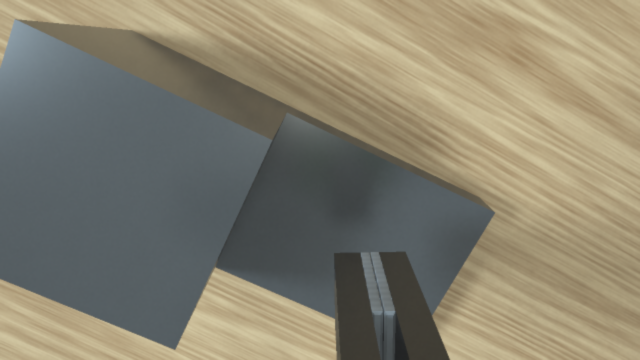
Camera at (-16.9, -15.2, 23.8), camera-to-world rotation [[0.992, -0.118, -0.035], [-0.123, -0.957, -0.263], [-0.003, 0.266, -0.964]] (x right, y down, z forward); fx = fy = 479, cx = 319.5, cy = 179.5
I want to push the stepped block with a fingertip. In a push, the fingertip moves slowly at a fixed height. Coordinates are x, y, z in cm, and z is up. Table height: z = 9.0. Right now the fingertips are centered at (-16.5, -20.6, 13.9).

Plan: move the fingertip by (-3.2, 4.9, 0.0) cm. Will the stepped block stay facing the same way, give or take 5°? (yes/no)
no
